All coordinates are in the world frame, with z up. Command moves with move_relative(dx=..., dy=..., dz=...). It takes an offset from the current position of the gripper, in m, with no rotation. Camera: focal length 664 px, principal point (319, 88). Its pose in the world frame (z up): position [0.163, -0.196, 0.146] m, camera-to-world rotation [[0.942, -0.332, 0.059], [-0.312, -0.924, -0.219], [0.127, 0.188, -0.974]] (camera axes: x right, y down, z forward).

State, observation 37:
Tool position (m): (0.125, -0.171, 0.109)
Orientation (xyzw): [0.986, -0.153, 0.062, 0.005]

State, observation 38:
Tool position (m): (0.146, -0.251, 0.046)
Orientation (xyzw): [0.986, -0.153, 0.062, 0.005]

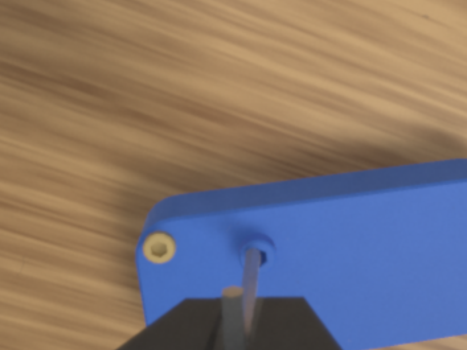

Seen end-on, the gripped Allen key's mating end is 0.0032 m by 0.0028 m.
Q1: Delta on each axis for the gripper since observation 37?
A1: (0.021, -0.080, -0.063)
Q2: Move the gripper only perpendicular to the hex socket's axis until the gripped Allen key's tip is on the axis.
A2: move_relative(dx=0.001, dy=-0.001, dz=0.000)
